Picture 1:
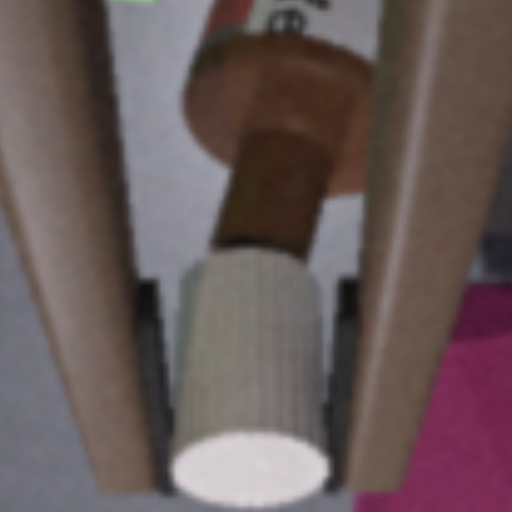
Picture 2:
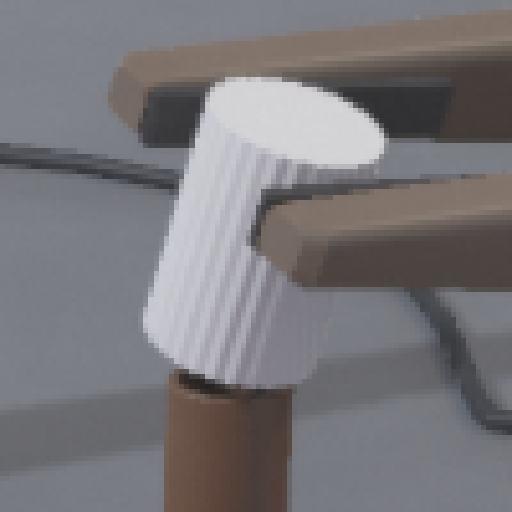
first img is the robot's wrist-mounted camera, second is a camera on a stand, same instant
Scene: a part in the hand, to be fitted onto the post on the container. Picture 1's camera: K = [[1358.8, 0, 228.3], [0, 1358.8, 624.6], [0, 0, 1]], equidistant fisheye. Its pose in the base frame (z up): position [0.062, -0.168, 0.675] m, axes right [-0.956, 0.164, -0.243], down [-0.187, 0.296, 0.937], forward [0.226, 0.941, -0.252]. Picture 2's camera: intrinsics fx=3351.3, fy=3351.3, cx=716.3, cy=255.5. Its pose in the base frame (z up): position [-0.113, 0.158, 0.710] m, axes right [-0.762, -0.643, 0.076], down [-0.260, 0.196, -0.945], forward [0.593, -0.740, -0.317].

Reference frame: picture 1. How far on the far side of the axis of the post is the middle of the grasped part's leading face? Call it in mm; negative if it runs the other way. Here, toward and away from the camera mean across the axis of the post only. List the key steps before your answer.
Picture 1: leading end at [248, 292], post at [256, 263]
Picture 2: leading end at [230, 340], post at [230, 378]
Let g be the gap along the axis, d the offset away from picture 1's camera, and s the offset to the right in picture 1
s ≈ 0.0 mm
In picture 1 it looks 3.3 mm out along the axis: 0.87 g + 0.49 d = 3.3
In picture 2 it looks -0.1 mm across the axis (right is positive): -0.9 d + 0.44 s = -0.1
Solving: g = 3.7 mm, d = 0.1 mm
=> 0.1
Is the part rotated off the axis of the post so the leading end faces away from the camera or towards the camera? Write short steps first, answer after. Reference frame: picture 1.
If it were straight, the part would be seen about 62° from end-on
It's seen about 54° from end-on
Its rear end leans 62 - 54 = 8° towards the camera, so its leading end points away from the camera
=> Away
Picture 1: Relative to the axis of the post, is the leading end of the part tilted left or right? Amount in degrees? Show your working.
Leading end at [248, 292]
20 mm back along its center line: [250, 447]
If it were straight, that would be at [203, 451]
The difference has a component of 43.4 px right
At about 9.46 px/mm, that's 43.4 / 9.46 = 4.6 mm
Its rear end leans asin(4.6 / 20) = 13° that way, so its leading end points left
=> 13° left
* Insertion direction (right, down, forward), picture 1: [0.24, -0.94, 0.25]
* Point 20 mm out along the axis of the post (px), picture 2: [237, 170]
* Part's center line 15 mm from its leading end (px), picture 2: [273, 198]
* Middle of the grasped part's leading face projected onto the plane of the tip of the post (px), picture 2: [229, 378]
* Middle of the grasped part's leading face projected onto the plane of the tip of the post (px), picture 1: [256, 264]
